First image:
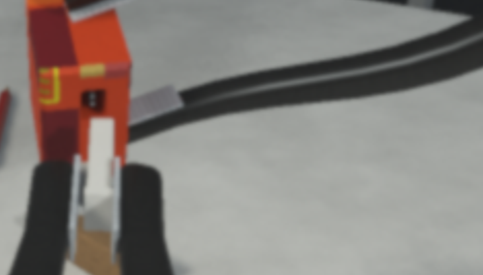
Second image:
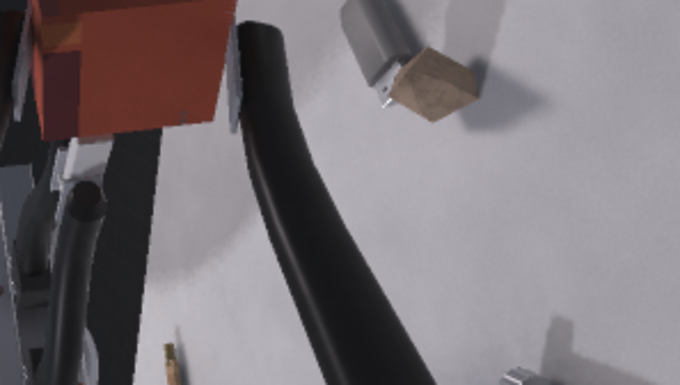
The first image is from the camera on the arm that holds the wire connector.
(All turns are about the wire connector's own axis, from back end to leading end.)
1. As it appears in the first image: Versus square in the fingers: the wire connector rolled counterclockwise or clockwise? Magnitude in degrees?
0 deg

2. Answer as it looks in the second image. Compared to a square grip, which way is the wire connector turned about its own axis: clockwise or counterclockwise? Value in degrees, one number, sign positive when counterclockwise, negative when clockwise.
0

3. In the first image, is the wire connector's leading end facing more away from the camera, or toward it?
Away
